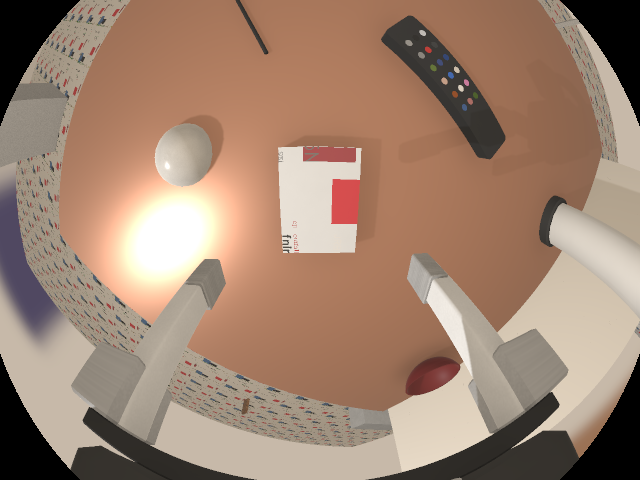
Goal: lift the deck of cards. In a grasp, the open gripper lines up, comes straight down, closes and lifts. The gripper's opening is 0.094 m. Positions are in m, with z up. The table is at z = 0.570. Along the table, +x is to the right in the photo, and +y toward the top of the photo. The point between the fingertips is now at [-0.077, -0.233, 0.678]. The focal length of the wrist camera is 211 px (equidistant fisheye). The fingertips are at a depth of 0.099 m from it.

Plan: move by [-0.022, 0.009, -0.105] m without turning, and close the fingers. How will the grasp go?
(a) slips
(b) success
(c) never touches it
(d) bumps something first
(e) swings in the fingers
d

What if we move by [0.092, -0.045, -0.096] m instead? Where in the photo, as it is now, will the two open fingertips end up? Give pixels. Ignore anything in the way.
[360, 257] and [440, 253]

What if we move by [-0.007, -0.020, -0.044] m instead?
[241, 263] and [370, 260]

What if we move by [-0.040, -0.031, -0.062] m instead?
[214, 263] and [323, 262]

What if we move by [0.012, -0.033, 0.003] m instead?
[255, 324] and [416, 315]
